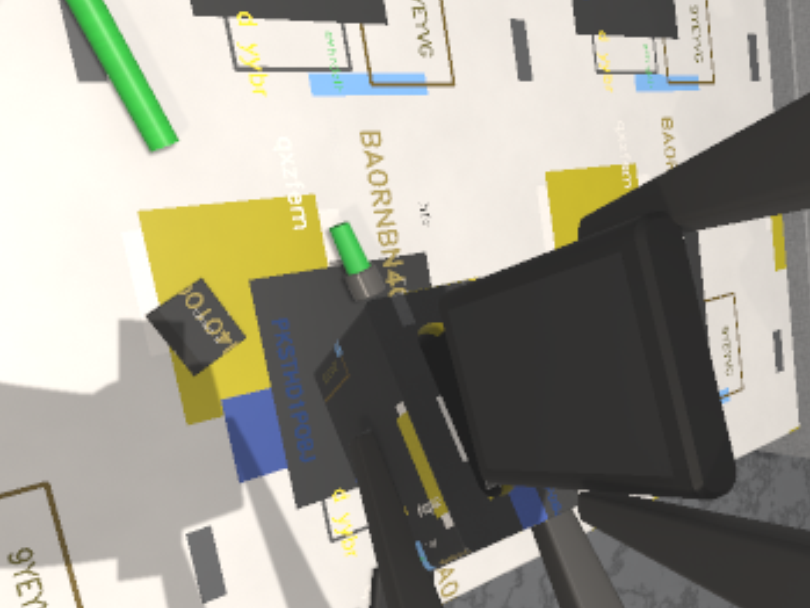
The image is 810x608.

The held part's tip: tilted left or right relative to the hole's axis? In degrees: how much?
left, 3°
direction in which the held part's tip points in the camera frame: [-0.56, 0.07, 0.83]
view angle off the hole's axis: 30°
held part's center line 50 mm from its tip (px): [605, 368]
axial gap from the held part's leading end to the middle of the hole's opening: 14.7 mm
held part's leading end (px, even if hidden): [476, 386]
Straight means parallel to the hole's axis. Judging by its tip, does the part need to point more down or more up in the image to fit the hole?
down
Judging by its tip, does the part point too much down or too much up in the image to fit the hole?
up
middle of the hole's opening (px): [466, 408]
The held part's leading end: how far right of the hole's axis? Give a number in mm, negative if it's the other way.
-4.2
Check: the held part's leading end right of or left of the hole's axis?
left
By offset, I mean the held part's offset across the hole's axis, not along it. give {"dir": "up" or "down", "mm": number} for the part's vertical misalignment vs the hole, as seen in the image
{"dir": "down", "mm": 1.0}
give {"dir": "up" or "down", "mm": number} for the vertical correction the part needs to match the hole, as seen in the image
{"dir": "up", "mm": 1.0}
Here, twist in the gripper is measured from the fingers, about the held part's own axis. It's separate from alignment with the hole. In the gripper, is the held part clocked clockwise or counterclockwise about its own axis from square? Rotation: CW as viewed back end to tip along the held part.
counterclockwise
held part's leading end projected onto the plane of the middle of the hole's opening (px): [448, 408]
